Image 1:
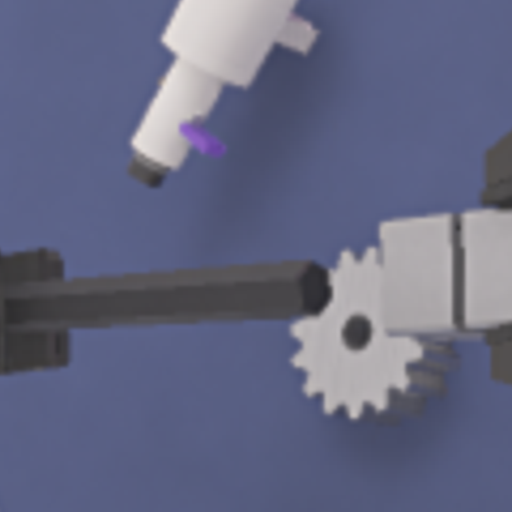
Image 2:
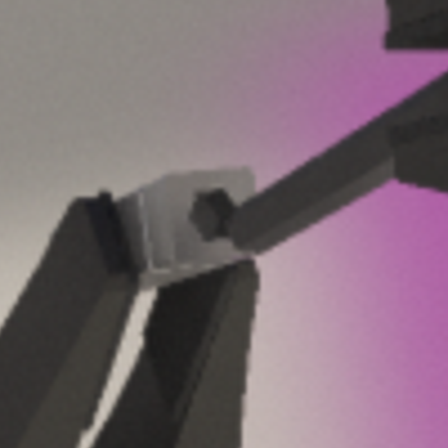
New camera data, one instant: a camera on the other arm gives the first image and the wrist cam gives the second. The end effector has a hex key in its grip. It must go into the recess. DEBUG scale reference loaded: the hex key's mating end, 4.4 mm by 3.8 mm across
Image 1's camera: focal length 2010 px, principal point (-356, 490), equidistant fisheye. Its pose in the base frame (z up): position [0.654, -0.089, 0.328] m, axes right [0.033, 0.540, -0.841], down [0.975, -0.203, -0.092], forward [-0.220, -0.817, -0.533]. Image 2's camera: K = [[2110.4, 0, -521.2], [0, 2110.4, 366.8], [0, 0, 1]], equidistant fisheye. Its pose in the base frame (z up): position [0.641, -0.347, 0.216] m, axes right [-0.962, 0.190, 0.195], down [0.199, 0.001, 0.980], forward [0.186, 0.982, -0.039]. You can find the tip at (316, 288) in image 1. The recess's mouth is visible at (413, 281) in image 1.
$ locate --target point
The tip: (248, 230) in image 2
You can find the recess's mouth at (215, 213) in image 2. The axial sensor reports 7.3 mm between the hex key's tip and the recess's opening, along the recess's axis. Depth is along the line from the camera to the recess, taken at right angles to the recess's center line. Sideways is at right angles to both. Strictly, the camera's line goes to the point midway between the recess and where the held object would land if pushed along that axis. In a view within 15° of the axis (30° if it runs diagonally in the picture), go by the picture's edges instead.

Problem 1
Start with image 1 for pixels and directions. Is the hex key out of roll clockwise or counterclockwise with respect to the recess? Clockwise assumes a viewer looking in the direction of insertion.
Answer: Clockwise
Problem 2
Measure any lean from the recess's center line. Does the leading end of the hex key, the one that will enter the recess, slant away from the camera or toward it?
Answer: toward
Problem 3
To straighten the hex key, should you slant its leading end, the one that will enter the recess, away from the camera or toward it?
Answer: away
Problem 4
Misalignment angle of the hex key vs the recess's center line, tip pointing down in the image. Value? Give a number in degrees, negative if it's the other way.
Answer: 1.4
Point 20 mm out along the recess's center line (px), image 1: (215, 300)
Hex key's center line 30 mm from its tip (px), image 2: (410, 132)
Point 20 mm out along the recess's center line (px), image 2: (304, 176)
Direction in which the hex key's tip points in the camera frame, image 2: [-0.03, 0.16, 0.99]
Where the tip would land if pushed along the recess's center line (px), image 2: (217, 242)
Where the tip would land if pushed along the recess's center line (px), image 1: (392, 281)
